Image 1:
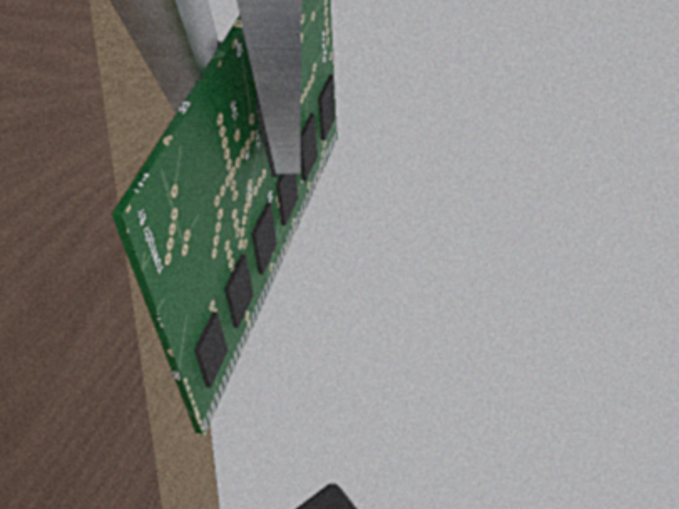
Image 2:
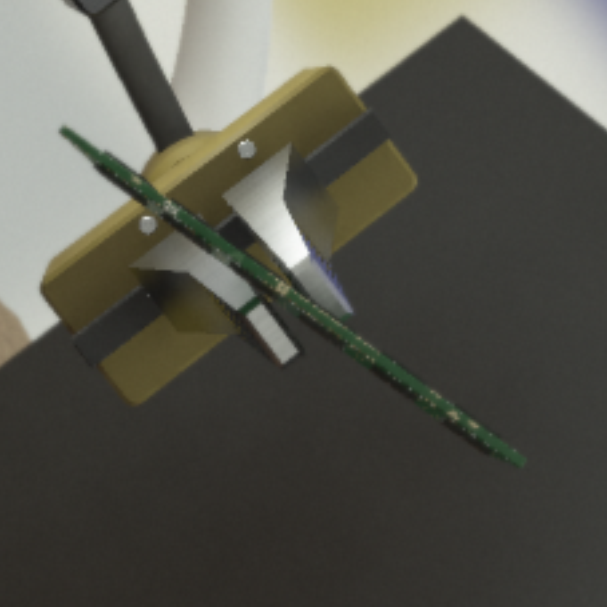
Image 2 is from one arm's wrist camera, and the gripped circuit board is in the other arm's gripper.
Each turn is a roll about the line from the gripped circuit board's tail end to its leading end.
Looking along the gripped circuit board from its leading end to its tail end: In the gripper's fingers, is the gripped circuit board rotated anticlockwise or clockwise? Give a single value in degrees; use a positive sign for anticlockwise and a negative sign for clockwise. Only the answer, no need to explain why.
17
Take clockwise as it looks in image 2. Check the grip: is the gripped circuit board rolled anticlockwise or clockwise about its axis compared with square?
anticlockwise
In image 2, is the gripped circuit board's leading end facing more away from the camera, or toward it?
toward
